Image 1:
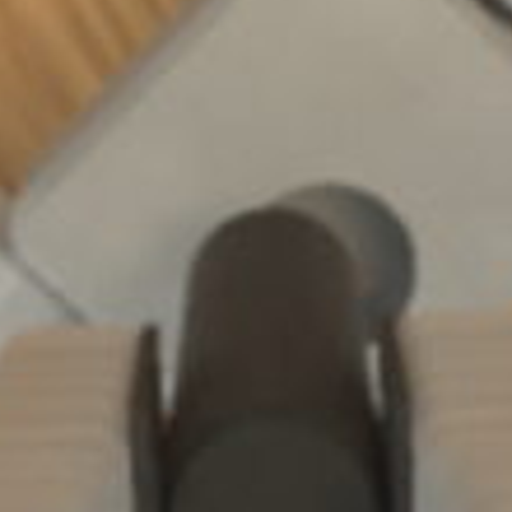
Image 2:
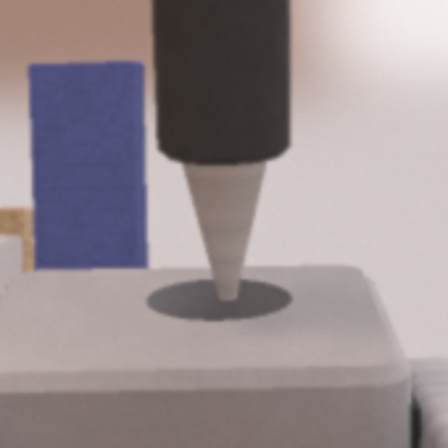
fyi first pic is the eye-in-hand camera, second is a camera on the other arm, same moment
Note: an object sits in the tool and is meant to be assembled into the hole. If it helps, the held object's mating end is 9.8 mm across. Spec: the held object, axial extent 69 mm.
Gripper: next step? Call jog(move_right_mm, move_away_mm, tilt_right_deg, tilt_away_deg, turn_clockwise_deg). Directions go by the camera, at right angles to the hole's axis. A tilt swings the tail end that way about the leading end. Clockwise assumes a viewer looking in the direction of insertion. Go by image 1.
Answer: jog(5.0, 4.0, 0, 0, 0)

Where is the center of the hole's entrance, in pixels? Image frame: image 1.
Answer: (326, 271)

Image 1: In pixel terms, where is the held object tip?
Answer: (271, 239)

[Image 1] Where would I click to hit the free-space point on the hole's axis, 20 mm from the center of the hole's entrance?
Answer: (334, 334)

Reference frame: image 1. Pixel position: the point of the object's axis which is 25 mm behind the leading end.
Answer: (272, 315)

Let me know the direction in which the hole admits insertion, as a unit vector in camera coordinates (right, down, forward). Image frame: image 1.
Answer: [-0.03, -0.24, 0.97]

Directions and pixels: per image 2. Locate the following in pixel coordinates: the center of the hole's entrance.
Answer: (219, 298)

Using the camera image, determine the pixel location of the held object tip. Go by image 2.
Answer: (227, 297)

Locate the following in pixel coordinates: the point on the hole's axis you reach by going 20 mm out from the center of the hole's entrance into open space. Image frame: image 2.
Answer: (215, 130)

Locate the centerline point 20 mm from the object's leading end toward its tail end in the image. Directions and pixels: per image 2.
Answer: (223, 121)

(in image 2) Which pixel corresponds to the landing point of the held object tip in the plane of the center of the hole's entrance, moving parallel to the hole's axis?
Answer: (227, 314)

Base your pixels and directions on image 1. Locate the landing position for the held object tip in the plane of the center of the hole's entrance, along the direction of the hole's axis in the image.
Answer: (271, 233)
